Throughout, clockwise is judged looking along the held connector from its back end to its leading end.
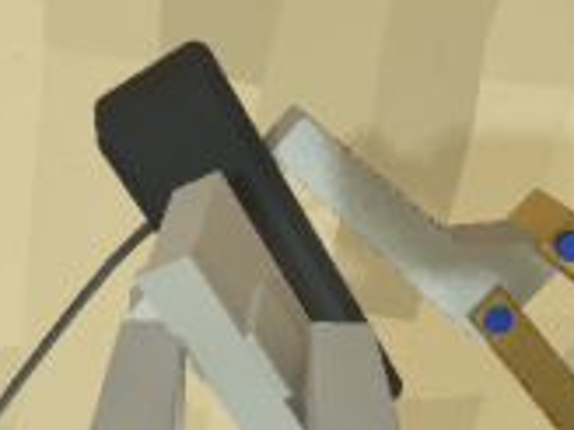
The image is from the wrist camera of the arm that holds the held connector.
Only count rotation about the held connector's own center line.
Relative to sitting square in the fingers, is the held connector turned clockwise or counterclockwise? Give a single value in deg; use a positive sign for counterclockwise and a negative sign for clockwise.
30
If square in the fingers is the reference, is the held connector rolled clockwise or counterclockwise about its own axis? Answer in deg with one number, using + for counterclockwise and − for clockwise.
30
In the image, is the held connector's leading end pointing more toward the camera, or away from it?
Away
